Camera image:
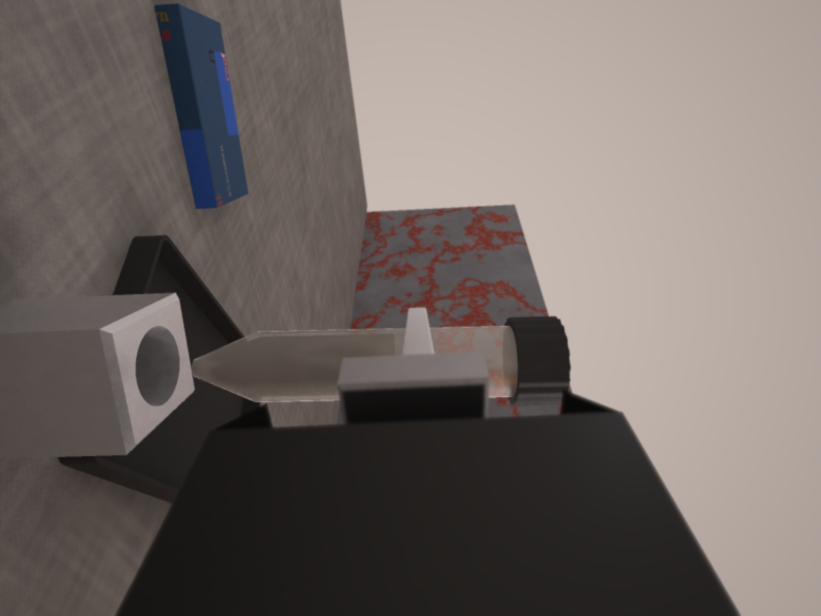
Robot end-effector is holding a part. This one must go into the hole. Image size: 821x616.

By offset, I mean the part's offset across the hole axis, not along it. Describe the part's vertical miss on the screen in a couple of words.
Too far down
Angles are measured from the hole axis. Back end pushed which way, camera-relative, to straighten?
Toward the camera.
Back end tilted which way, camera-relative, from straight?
Away from the camera.
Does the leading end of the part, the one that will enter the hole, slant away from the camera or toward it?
toward
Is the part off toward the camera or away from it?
toward
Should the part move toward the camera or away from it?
away
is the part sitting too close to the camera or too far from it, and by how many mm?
too close to the camera, 2 mm
